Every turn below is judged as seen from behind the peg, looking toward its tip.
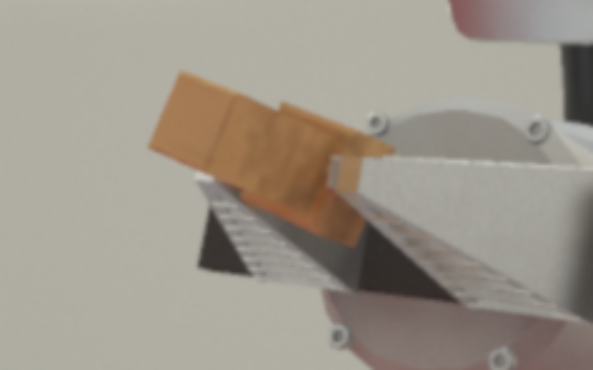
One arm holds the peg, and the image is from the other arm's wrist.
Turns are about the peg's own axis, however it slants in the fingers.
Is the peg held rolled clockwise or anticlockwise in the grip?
Anticlockwise
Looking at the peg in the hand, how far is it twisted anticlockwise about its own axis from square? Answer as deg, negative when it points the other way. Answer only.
15.5
